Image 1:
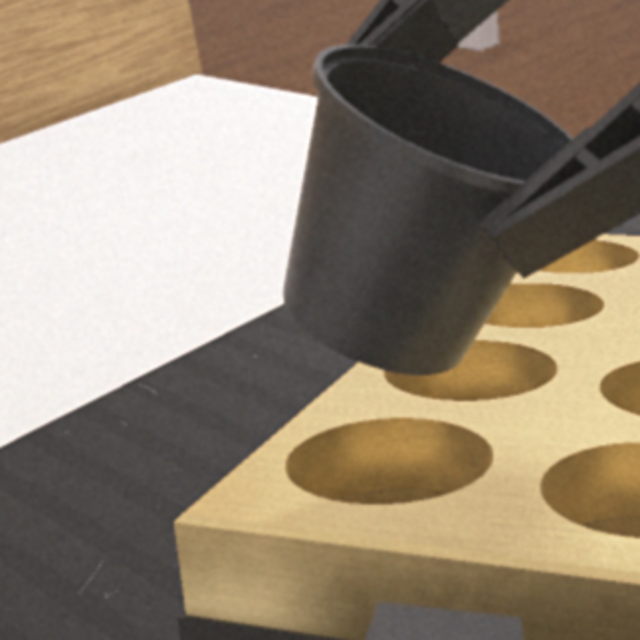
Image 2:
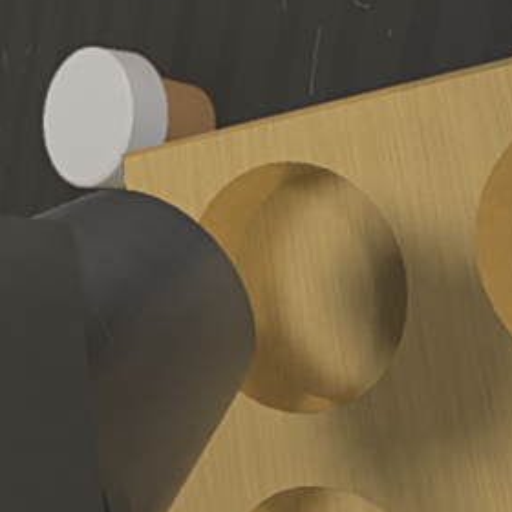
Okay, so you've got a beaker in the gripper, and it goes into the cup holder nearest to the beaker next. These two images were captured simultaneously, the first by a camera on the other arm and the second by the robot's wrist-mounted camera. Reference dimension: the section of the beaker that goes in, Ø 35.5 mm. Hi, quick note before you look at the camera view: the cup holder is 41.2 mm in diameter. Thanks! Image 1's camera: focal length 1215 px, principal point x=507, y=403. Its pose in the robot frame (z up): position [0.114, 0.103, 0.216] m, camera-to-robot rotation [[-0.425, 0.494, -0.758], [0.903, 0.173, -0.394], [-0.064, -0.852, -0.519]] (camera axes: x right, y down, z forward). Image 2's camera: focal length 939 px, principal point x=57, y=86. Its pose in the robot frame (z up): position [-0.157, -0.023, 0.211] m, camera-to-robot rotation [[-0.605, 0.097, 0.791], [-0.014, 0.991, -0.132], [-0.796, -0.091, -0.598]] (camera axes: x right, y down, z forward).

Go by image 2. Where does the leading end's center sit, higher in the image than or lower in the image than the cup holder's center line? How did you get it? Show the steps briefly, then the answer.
Leading end at x=145, y=301, cup holder at x=286, y=284
Gap along the axis ≈ 30.9 mm
Pushed straight in, it lands at x=257, y=295
Its miss has a component of 9.9 px toward the bottom of the picture
Scale that way ≈ 6.08 px/mm
Offset = 9.9 / 6.08 = 1.6 mm
So: lower

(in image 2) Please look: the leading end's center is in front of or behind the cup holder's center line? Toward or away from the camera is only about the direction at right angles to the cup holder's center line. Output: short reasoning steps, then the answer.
Image 2: leading end at x=145, y=301, cup holder at x=286, y=284
Image 1: leading end at x=376, y=317, cup holder at x=389, y=457
Let g be the gap along the axis, d the offset away from image 2's camera, and s the offset downward in image 2
s ≈ 1.6 mm
In image 2 it looks 20.4 mm out along the axis: 0.5 g + 0.87 d - 0.01 s = 20.4
In image 1 it looks 25.7 mm out along the axis: 0.91 g - 0.37 d - 0.18 s = 25.7
Solving: g = 30.9 mm, d = 5.7 mm
So: behind

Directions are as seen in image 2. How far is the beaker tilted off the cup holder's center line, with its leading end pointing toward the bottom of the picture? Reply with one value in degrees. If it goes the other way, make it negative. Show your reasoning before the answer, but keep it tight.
Leading end at x=145, y=301
10 mm back along its center line: x=107, y=334
If it were straight, that would be at x=101, y=303
The difference has a component of 30.9 px toward the bottom of the picture
At about 7.4 px/mm, that's 30.9 / 7.4 = 4.2 mm
Its back end leans asin(4.2 / 10) = 25° that way, so its leading end points toward the top of the picture
So: -25
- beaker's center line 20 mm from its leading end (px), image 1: x=412, y=223
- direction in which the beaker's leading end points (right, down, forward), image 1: [-0.38, 0.79, 0.48]
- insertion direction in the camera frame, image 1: [0.02, 0.93, 0.37]
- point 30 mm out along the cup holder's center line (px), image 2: x=180, y=288
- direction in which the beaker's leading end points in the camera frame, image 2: [0.61, -0.29, 0.74]
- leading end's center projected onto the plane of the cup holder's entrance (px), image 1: x=385, y=470

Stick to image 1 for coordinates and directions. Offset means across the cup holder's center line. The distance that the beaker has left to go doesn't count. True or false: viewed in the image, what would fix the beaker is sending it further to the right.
True

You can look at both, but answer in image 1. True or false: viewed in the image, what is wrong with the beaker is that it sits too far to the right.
False
